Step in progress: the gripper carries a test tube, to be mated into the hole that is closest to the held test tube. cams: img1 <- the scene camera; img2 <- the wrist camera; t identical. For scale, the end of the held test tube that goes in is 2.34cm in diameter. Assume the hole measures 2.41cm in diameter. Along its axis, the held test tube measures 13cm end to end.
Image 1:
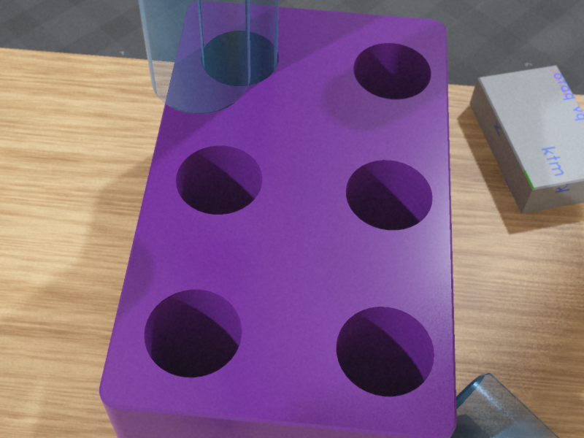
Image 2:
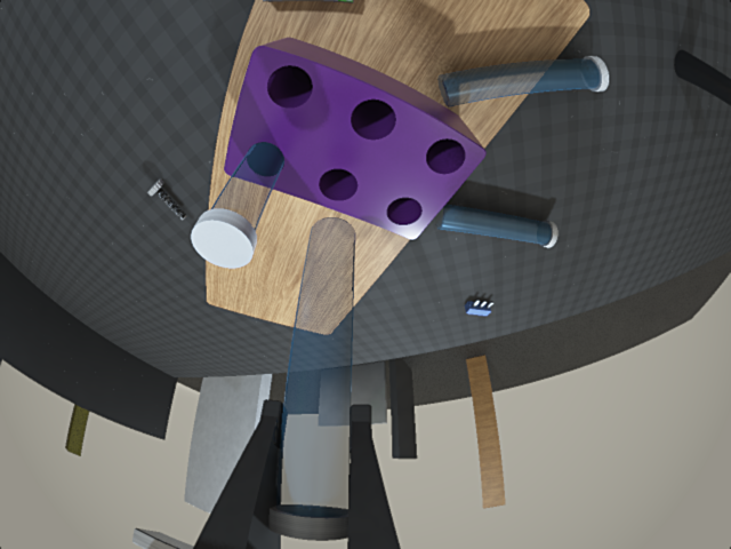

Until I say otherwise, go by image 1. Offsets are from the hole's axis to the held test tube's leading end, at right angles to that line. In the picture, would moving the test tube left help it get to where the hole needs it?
No

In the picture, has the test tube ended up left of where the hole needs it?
Yes

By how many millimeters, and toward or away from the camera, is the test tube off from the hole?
0.8 mm toward the camera.

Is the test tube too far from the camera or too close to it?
Too close to the camera, by 0.8 mm.

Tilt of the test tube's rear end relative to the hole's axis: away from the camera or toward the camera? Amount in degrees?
0 degrees
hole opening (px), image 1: (219, 179)
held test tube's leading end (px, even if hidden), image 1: (201, 79)
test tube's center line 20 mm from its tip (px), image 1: (195, 14)
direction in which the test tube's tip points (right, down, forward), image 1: [-0.02, 0.56, 0.83]
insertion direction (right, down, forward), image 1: [-0.02, 0.56, 0.83]
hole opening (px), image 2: (338, 185)
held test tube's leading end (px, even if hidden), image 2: (333, 233)
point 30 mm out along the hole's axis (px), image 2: (334, 215)
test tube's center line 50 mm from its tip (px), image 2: (324, 318)
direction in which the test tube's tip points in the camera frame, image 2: [0.00, -0.78, 0.63]
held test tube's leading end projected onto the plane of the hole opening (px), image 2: (338, 189)
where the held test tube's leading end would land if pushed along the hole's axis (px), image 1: (209, 182)
